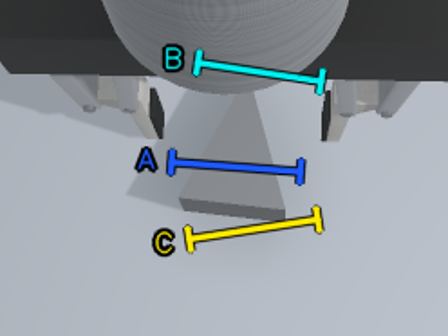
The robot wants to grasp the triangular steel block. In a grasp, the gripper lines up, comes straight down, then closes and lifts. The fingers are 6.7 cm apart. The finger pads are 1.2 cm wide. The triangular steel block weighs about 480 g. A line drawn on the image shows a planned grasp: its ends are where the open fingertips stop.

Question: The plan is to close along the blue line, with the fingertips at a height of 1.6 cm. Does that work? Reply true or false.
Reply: true
